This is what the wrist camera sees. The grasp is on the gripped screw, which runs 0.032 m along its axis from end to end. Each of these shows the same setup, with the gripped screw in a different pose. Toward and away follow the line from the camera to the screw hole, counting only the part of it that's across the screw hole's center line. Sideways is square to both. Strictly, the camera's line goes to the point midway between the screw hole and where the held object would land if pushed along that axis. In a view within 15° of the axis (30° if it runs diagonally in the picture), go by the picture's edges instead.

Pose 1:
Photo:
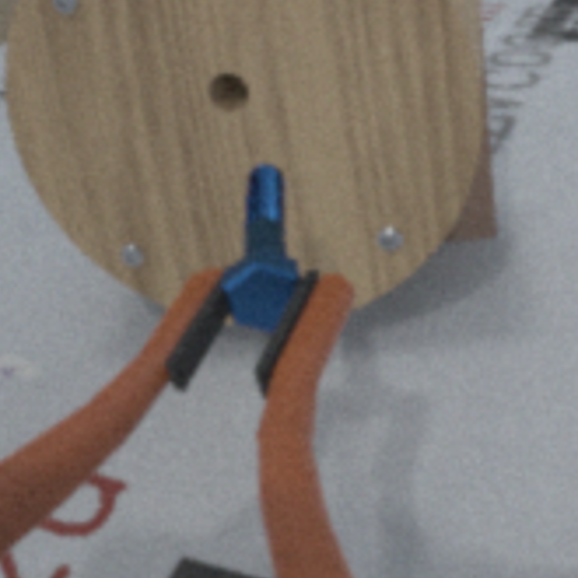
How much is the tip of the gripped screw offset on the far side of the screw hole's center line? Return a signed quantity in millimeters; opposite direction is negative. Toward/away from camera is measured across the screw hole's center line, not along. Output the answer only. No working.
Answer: 2.3

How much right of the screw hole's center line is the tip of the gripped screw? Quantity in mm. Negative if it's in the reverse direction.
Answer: 11.8
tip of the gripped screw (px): (266, 180)
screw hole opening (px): (228, 92)
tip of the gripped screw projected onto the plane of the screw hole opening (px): (284, 137)
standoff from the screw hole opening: 15.0 mm

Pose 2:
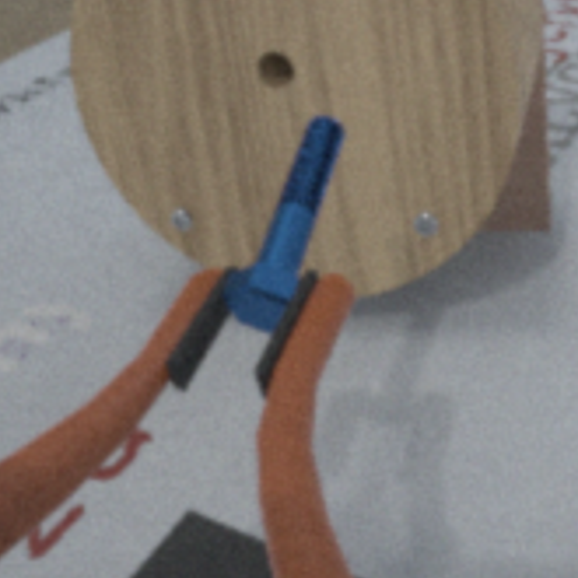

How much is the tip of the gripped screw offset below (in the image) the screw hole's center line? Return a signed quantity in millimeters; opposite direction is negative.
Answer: 0.3

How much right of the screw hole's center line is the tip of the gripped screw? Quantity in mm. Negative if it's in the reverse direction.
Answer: 16.3
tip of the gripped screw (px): (327, 129)
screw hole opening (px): (275, 70)
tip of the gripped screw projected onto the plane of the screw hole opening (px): (367, 72)
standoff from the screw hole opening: 21.9 mm

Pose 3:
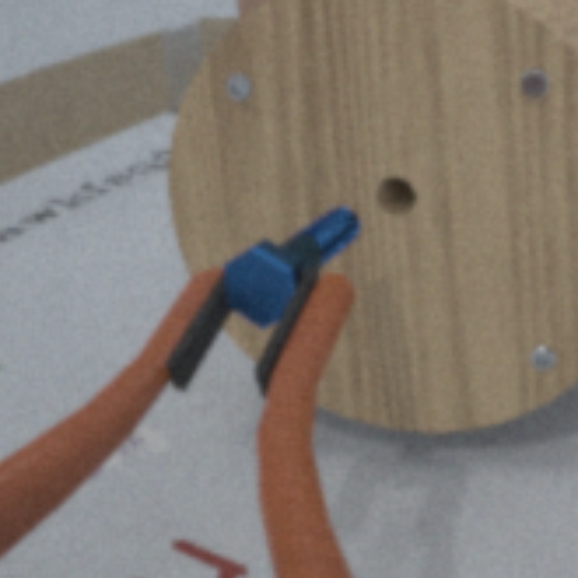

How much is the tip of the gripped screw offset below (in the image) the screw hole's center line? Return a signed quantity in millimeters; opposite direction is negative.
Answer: -0.3

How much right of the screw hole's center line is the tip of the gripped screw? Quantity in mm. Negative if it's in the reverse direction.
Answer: -5.0
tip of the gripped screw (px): (343, 224)
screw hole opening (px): (395, 196)
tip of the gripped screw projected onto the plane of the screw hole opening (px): (366, 194)
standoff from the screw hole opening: 12.7 mm

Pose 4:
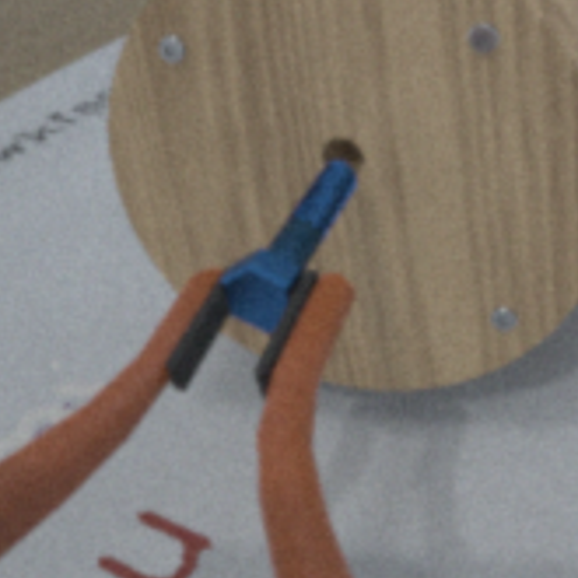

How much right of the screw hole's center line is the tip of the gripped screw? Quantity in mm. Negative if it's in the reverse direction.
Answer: 1.2
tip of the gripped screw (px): (340, 177)
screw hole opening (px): (342, 157)
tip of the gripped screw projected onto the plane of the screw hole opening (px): (350, 160)
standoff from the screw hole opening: 5.5 mm

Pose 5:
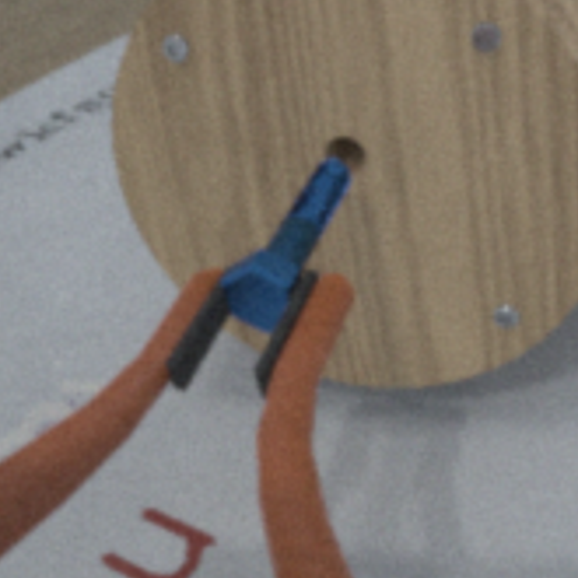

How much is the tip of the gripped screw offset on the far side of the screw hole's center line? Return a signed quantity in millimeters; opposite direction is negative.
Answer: 0.0

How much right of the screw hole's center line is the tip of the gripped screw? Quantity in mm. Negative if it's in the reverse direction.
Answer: 0.0
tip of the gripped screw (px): (333, 175)
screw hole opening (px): (345, 156)
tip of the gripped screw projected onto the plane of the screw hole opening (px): (345, 156)
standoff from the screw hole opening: 6.3 mm

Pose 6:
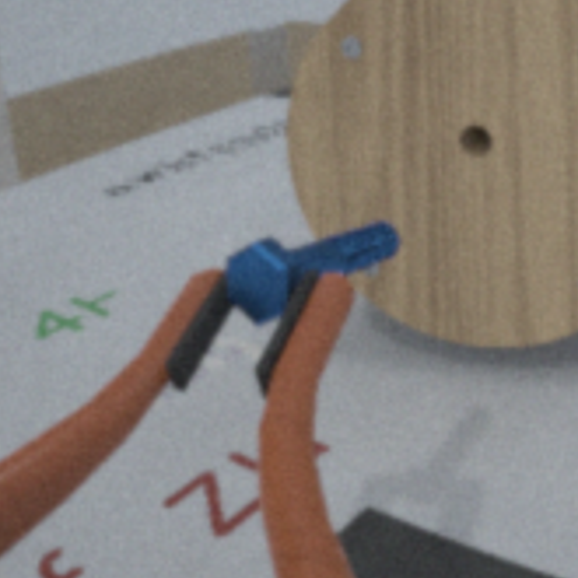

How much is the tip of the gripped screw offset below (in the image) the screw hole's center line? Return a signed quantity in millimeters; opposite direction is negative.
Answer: 0.1

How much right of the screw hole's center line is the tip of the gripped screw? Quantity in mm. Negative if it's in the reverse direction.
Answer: -0.2
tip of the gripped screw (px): (384, 239)
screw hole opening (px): (475, 141)
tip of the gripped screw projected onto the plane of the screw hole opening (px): (474, 141)
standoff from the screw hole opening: 50.5 mm

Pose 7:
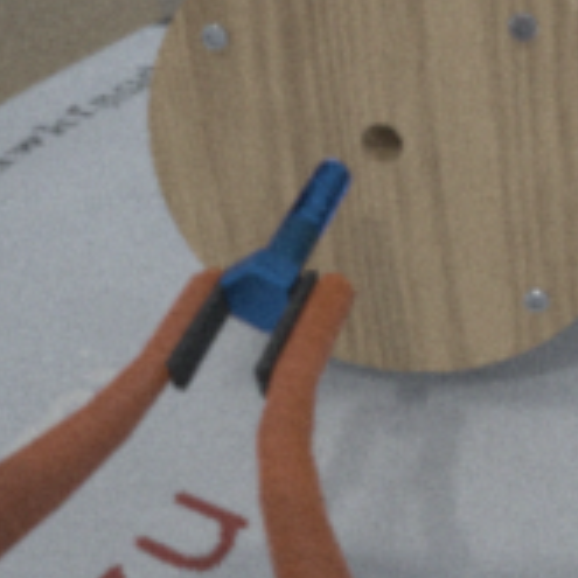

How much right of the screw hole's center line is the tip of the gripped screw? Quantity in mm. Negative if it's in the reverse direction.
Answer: -3.9
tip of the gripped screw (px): (333, 175)
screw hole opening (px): (381, 143)
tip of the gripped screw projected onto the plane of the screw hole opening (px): (354, 142)
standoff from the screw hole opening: 11.2 mm

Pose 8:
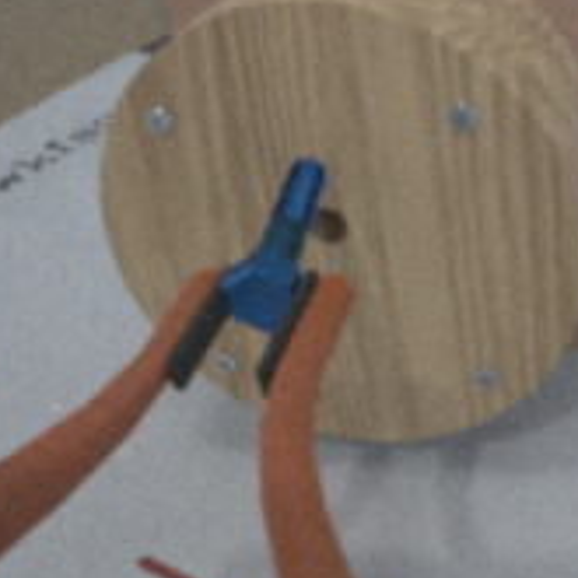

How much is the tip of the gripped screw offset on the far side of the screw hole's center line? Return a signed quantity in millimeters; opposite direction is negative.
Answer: -8.8

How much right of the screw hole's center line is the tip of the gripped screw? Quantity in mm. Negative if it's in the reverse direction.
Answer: -6.8
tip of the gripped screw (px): (308, 173)
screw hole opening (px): (327, 226)
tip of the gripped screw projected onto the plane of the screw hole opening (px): (314, 163)
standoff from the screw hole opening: 3.0 mm
